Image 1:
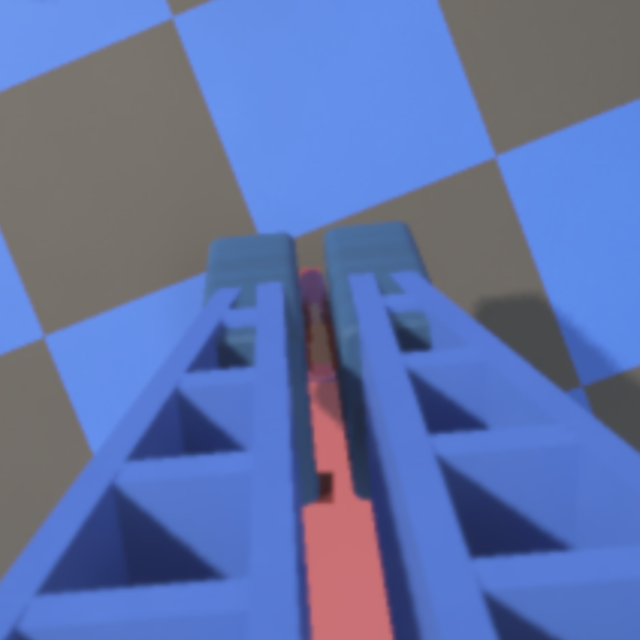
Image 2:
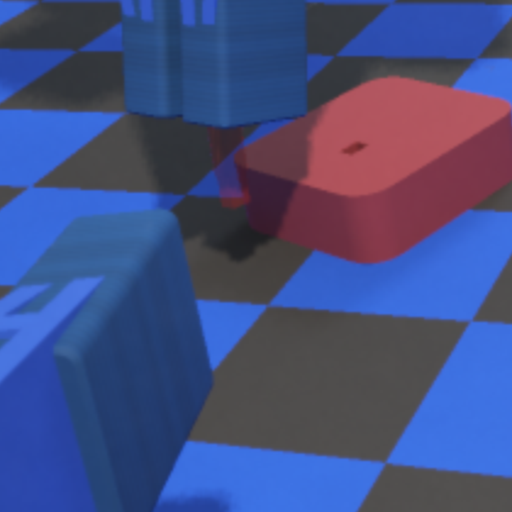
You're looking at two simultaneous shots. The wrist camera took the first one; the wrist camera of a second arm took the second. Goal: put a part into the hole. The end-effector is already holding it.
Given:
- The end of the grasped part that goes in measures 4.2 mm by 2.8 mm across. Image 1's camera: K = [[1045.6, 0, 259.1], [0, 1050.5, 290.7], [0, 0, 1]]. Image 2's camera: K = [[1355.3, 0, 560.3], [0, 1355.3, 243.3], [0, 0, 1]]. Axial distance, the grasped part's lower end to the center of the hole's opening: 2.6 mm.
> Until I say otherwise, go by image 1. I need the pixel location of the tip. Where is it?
(311, 282)
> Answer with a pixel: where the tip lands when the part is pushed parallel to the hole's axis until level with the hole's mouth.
(311, 280)
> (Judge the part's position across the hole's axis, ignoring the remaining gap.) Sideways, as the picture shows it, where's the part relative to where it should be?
Too far left
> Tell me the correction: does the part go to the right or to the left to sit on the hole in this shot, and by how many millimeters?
To the right, 1.8 millimeters
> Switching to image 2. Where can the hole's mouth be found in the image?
(354, 147)
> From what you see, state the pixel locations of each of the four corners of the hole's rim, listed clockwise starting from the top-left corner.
(339, 151), (356, 141), (368, 144), (351, 154)
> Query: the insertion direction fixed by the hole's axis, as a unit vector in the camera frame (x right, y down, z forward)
[0.09, 0.87, 0.49]
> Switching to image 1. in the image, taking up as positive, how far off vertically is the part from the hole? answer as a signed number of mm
+30.8 mm
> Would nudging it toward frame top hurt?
Yes
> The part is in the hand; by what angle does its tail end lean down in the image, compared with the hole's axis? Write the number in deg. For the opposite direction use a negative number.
7.3
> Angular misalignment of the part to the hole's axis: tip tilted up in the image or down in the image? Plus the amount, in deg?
7.3° up
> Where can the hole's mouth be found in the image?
(322, 488)
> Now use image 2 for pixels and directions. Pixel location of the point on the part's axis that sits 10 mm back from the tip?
(228, 150)
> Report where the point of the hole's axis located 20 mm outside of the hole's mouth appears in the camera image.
(336, 51)
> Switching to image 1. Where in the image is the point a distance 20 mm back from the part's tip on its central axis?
(316, 319)
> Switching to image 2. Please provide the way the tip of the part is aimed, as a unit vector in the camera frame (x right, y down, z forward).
[0.05, 0.93, 0.37]
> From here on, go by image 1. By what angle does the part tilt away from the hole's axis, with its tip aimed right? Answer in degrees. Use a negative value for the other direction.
-2.7
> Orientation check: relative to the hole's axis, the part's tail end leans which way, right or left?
right
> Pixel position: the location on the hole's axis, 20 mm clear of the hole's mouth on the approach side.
(322, 534)
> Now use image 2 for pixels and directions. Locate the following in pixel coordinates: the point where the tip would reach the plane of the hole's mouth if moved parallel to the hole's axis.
(239, 217)
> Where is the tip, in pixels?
(236, 204)
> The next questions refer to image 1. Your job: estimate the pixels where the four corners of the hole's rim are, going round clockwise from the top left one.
(310, 472), (333, 472), (334, 504), (311, 504)
